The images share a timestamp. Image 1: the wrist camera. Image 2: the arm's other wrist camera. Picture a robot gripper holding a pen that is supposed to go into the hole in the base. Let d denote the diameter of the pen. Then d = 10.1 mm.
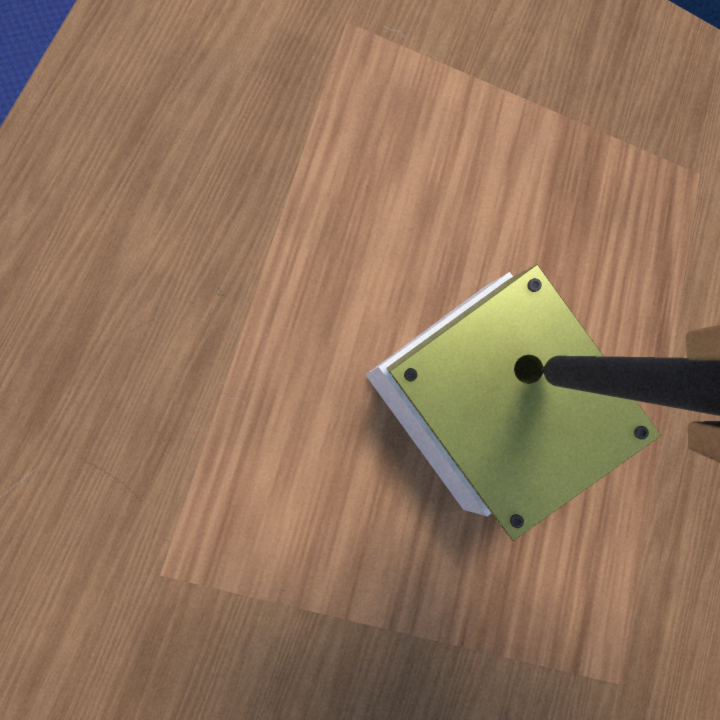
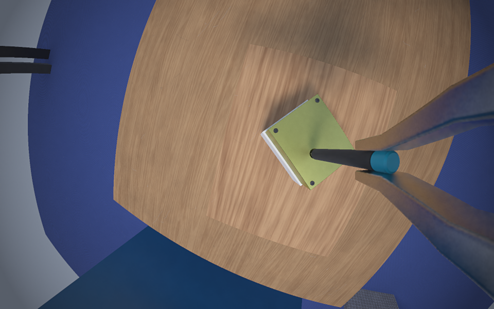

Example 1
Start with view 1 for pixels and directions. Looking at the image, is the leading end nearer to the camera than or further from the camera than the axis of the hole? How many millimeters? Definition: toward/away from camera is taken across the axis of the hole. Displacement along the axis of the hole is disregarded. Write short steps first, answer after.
View 1: leading end at [542, 369], hole at [528, 369]
View 2: leading end at [310, 153], hole at [314, 153]
Let g be the gap along the axis, d the offset away from view 1's camera, and s the offset downward in view 1
s ≈ -0.4 mm
In view 1 it looks 4.5 mm out along the axis: 0.29 g + 0.96 d = 4.5
In view 2 it looks -3.6 mm out along the axis: 0.32 g - 0.95 d + 0.01 s = -3.6
Solving: g = 1.4 mm, d = 4.3 mm
Answer: further, 4.3 mm

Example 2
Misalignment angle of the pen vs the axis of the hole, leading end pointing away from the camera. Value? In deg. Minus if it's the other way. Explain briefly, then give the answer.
Leading end at [542, 369]
50 mm back along its center line: [602, 375]
If it were straight, that would be at [602, 375]
The difference has a component of 0.0 px further from the camera
At about 3.79 px/mm, that's 0.0 / 3.79 = 0.0 mm
Its back end leans asin(0.0 / 50) = 0° that way
Answer: 0

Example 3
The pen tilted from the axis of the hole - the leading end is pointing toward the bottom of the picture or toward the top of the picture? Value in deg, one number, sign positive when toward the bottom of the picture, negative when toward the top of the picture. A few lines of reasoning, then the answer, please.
Leading end at [542, 369]
50 mm back along its center line: [602, 375]
If it were straight, that would be at [602, 375]
The difference has a component of 0.0 px toward the bottom of the picture
At about 3.77 px/mm, that's 0.0 / 3.77 = 0.0 mm
Its back end leans asin(0.0 / 50) = 0° that way
Answer: 0
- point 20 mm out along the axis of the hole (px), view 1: [547, 371]
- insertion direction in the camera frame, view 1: [0.02, -0.01, 1.00]
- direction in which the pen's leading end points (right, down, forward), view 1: [0.02, -0.01, 1.00]
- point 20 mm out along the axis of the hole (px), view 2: [321, 154]
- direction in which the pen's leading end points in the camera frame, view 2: [0.02, -0.01, 1.00]
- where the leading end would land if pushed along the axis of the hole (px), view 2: [310, 153]
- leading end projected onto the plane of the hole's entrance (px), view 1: [540, 369]
